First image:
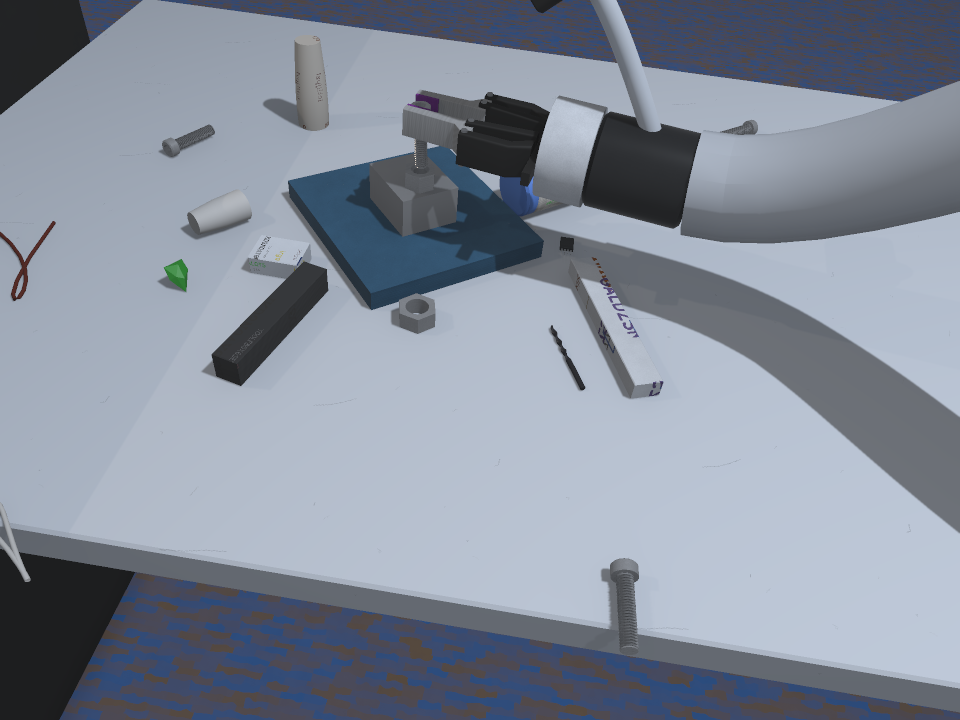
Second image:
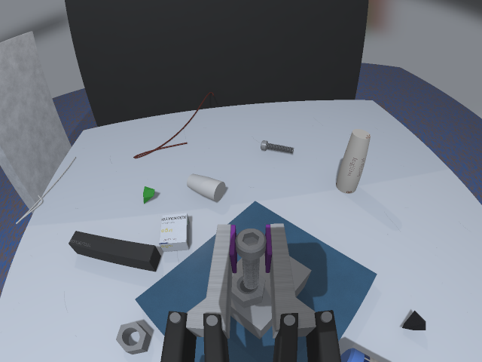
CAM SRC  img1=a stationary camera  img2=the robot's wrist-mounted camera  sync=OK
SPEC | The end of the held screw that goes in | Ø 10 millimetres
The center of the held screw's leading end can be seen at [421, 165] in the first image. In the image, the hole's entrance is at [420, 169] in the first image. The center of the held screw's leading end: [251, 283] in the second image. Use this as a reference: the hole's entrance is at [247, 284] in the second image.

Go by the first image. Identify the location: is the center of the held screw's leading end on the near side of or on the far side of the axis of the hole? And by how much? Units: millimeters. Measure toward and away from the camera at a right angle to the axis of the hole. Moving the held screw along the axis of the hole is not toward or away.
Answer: 2.3 mm to the far side

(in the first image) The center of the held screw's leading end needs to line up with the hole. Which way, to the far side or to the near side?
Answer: Near side

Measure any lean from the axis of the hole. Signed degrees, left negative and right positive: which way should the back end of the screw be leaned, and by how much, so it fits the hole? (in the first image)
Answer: +2°

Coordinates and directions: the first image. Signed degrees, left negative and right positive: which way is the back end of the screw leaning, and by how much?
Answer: -2°

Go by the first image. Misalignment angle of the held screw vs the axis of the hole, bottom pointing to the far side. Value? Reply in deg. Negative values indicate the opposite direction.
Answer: -1
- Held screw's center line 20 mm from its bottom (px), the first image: [420, 141]
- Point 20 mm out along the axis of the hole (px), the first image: [420, 145]
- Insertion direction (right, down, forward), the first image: [-0.08, 0.71, 0.70]
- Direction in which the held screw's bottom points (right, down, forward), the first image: [-0.04, 0.72, 0.69]
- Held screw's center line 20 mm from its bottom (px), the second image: [251, 268]
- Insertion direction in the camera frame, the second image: [0.03, 0.75, 0.66]
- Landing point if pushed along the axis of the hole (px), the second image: [251, 284]
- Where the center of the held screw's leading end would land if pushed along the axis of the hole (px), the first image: [421, 167]

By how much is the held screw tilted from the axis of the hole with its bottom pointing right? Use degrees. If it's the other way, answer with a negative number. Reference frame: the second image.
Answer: 0
